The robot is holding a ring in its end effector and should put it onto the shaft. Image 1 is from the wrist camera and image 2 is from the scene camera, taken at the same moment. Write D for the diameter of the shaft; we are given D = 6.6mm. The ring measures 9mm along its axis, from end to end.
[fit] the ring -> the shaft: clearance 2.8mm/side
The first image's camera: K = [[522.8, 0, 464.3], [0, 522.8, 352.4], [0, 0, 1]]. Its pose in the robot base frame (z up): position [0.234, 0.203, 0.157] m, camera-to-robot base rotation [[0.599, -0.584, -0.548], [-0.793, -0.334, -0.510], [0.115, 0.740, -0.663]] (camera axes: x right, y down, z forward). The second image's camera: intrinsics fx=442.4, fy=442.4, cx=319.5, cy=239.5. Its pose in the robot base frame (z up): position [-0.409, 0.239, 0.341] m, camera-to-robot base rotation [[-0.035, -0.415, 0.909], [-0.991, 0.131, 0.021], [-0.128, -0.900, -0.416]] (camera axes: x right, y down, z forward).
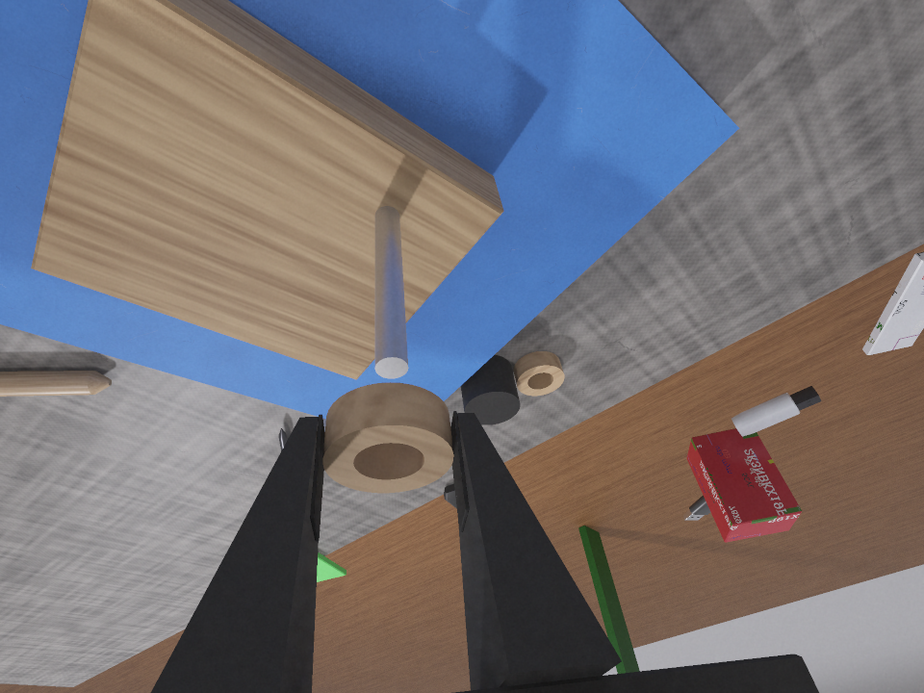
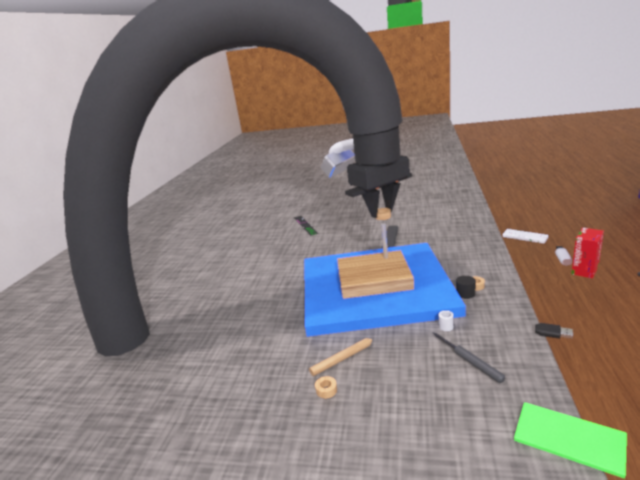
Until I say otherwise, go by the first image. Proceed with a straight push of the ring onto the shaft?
Yes. It's lined up and straight, so slide it straight on.
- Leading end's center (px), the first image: (388, 419)
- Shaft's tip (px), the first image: (391, 368)
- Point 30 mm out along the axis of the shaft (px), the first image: (395, 509)
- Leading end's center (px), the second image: (382, 217)
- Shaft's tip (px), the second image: (383, 224)
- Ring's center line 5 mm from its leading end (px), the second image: (382, 213)
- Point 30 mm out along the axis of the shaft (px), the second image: (381, 204)
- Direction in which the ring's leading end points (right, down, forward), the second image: [0.13, 0.90, 0.42]
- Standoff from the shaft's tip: 11.6 mm
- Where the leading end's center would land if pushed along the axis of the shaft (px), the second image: (383, 224)
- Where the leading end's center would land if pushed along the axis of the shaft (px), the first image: (387, 371)
